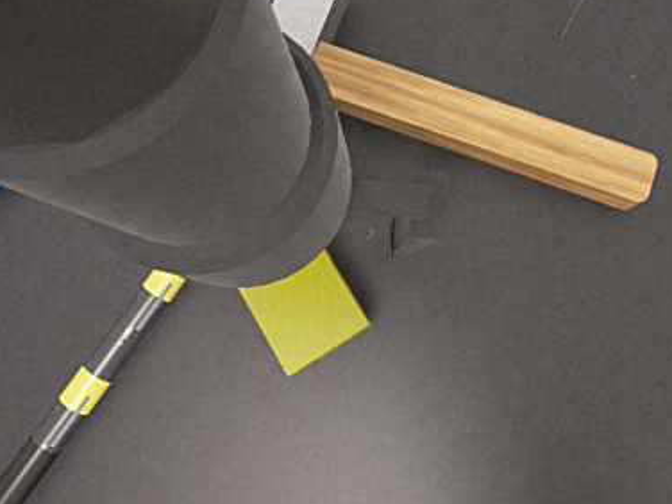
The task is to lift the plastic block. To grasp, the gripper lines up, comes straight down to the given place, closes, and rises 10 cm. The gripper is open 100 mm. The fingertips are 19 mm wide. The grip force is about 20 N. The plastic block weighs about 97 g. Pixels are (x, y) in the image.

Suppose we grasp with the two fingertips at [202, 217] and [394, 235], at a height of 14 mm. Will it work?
No
